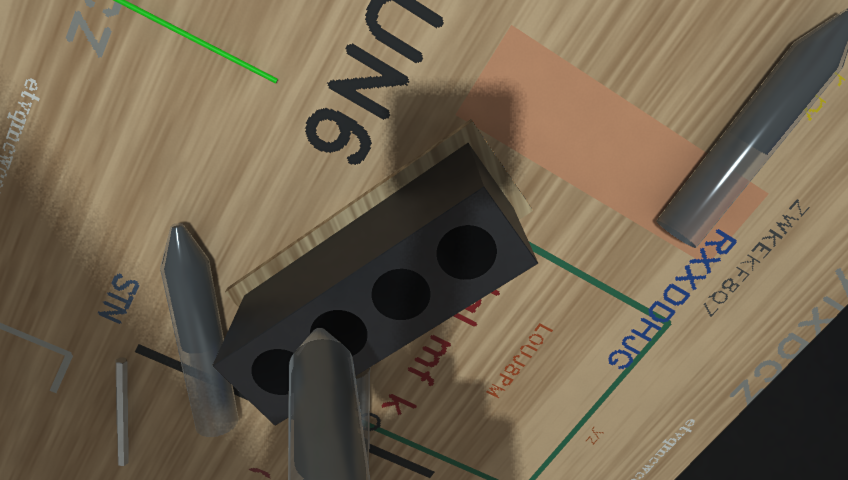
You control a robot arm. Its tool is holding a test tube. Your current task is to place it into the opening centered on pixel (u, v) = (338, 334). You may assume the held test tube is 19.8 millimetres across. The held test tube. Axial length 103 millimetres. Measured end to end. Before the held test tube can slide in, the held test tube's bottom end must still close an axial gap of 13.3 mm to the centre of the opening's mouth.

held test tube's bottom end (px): (319, 334)
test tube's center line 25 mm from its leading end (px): (322, 380)
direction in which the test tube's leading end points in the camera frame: [-0.19, -0.42, 0.89]
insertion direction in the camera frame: [-0.04, -0.42, 0.91]
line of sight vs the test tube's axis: 34°
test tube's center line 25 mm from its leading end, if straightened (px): (309, 380)
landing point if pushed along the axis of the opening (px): (323, 313)

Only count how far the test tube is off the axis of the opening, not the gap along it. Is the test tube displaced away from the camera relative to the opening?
No

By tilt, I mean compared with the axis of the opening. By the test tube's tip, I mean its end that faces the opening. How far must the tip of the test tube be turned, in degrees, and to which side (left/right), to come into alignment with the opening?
9 degrees, right

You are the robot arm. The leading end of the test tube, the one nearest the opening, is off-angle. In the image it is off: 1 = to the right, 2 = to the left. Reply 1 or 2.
2

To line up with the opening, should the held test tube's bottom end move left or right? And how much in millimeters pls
6.6 mm right
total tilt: 9°
